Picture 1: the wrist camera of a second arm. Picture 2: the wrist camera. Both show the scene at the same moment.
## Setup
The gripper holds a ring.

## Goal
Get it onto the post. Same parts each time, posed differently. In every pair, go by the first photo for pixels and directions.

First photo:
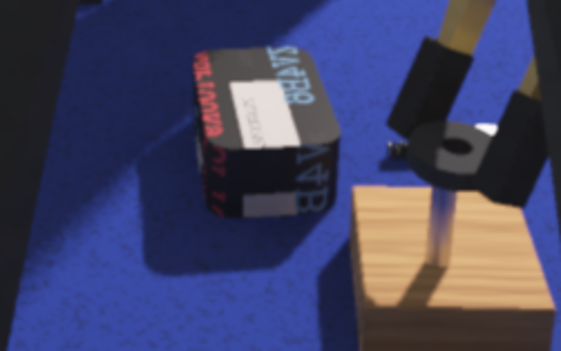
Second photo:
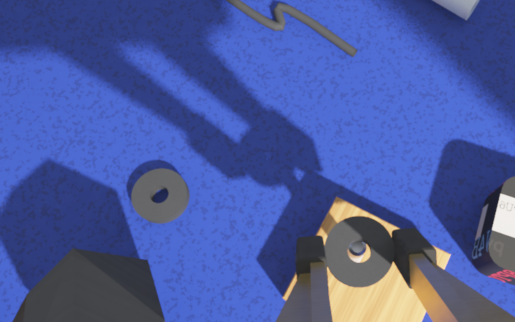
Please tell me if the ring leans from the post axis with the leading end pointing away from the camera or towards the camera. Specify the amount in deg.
away, 1.0°
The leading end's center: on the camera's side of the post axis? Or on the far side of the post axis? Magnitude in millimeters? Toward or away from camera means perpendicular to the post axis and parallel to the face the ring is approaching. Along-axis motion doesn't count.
far side, 1.7 mm
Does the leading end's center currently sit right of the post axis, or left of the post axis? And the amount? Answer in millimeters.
right, 1.8 mm
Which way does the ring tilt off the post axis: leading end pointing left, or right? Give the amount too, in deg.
left, 2.6°
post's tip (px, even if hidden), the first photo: (445, 175)
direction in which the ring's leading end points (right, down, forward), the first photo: [-0.09, 0.93, 0.36]

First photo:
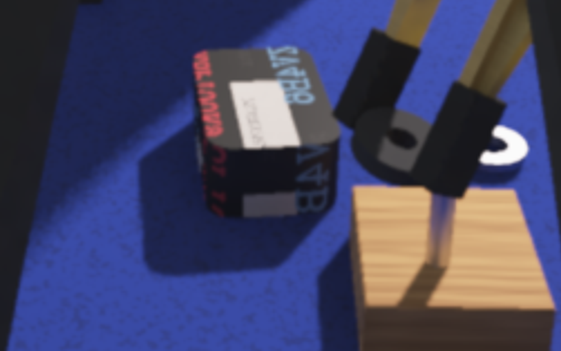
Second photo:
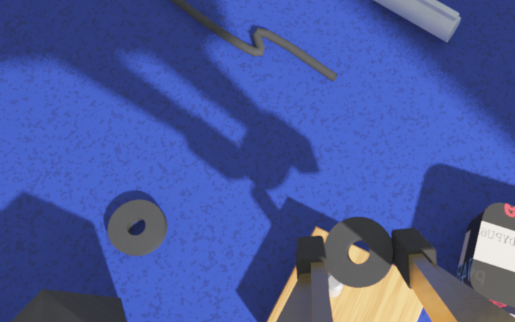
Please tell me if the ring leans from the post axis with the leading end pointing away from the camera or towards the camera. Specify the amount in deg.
away, 6.6°
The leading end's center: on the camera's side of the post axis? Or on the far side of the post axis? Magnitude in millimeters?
far side, 1.7 mm
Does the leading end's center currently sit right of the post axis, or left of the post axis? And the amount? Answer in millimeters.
left, 12.4 mm
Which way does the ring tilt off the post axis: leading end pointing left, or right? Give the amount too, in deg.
left, 13.1°
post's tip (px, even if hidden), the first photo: (445, 175)
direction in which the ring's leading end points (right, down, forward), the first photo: [-0.25, 0.85, 0.45]

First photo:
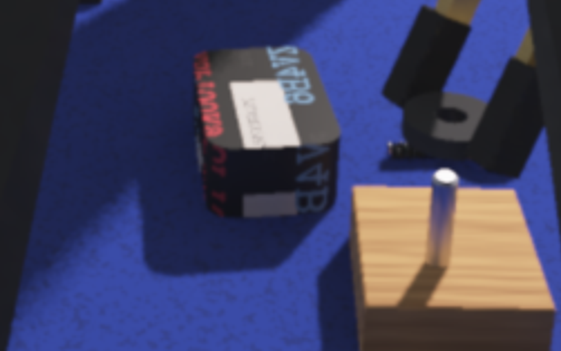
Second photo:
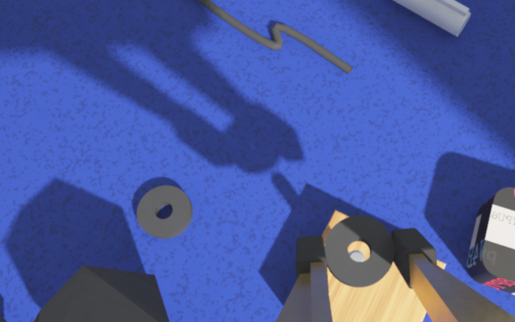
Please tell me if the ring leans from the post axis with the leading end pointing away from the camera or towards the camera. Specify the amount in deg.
0.0°
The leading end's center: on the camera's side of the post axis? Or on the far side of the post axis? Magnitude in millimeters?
0.0 mm
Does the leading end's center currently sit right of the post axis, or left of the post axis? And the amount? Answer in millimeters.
0.0 mm
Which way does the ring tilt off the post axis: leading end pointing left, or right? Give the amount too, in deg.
0.0°
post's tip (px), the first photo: (445, 175)
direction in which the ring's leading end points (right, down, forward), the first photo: [-0.05, 0.94, 0.33]

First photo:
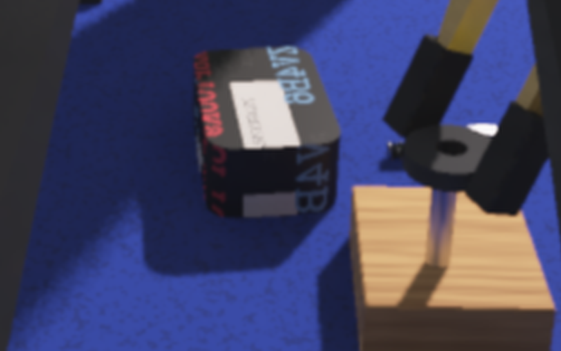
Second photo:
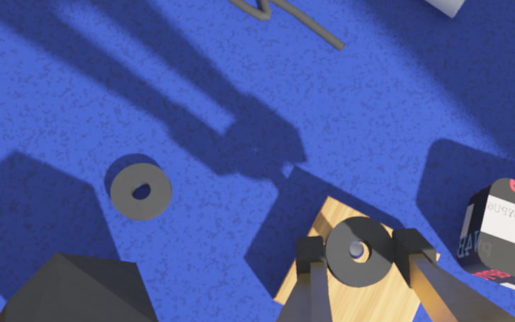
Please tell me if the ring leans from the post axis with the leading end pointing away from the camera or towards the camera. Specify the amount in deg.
towards, 0.8°
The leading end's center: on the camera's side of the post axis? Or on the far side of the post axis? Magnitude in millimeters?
far side, 1.0 mm
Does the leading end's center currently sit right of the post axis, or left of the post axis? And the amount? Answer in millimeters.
right, 1.0 mm
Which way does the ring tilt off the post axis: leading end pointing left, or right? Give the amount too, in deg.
right, 1.9°
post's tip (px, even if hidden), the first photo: (445, 175)
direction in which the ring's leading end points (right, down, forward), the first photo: [-0.01, 0.95, 0.32]
